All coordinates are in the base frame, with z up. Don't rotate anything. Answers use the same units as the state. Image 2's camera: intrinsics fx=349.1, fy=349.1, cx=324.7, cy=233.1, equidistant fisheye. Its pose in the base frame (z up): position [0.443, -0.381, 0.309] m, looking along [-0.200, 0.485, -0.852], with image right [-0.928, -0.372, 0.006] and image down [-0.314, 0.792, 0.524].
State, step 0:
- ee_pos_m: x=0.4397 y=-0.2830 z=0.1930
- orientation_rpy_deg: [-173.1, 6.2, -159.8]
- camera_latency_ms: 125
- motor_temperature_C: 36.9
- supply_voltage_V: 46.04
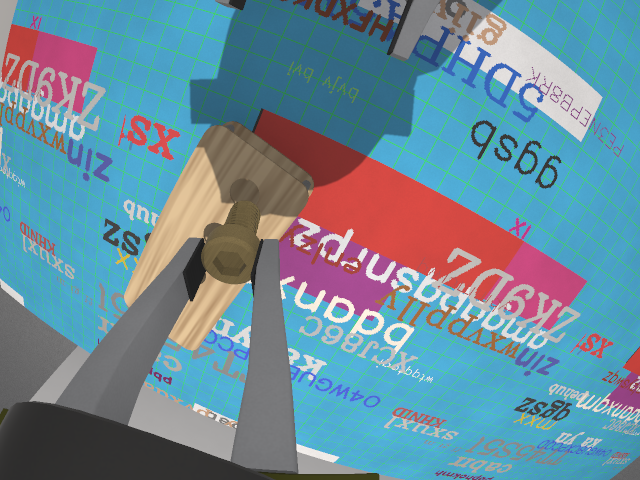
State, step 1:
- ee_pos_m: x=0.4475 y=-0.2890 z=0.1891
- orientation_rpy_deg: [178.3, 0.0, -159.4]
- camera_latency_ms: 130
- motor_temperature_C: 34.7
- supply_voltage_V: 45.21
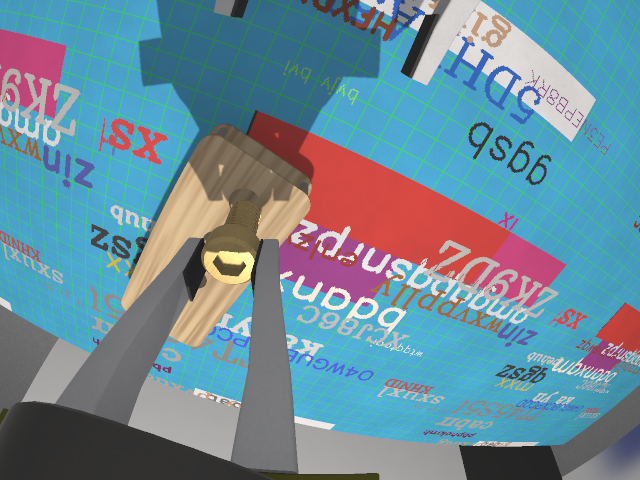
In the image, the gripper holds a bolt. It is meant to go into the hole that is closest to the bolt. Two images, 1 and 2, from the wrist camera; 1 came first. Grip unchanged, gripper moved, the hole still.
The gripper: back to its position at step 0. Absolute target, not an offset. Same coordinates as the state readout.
x=0.4397 y=-0.2830 z=0.1930
